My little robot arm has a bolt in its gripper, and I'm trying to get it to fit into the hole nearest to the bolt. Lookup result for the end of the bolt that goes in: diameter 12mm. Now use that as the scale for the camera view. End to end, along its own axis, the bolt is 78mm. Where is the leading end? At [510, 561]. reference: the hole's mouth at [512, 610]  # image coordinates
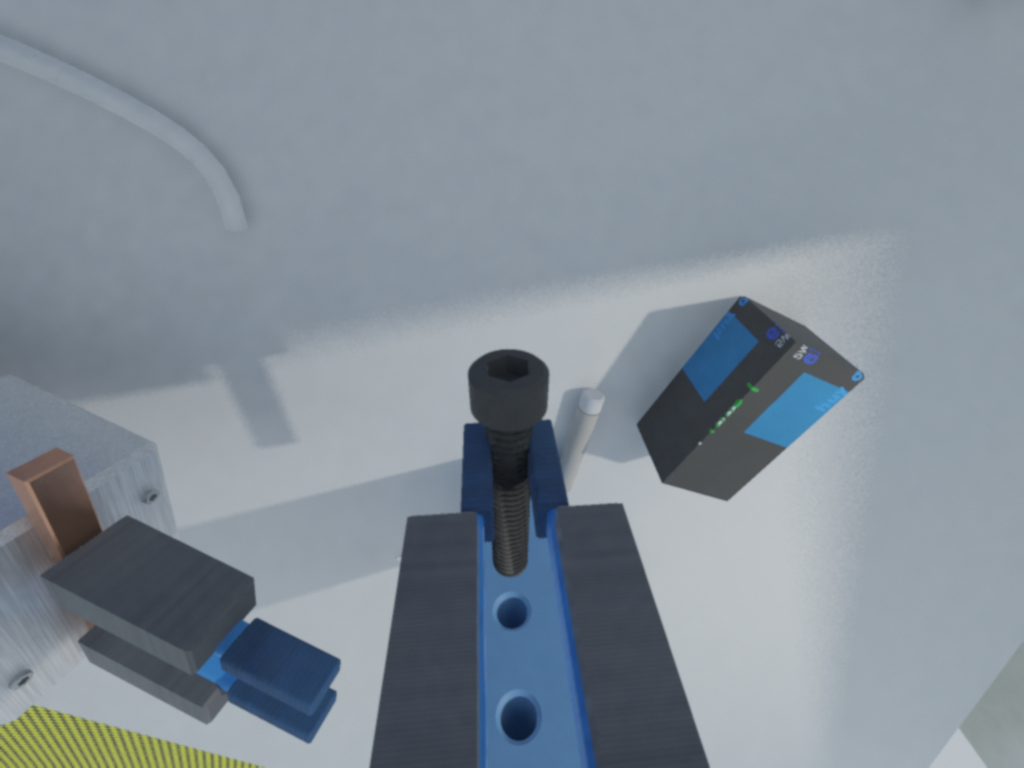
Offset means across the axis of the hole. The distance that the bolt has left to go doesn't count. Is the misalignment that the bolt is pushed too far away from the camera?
No
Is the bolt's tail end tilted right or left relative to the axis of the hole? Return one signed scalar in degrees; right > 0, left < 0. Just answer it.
0
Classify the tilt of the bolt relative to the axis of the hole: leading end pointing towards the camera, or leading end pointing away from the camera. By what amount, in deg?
0 degrees
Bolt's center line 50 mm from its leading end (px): [509, 455]
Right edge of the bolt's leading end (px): [527, 561]
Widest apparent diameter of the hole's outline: 32 px
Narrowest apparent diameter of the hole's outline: 31 px
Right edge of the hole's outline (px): [527, 610]
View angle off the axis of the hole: 25 degrees
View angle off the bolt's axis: 31 degrees
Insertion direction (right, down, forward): [-0.02, 0.80, 0.60]
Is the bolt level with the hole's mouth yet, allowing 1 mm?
No
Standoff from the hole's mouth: 40 mm
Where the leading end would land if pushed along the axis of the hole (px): [510, 619]
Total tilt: 0 degrees
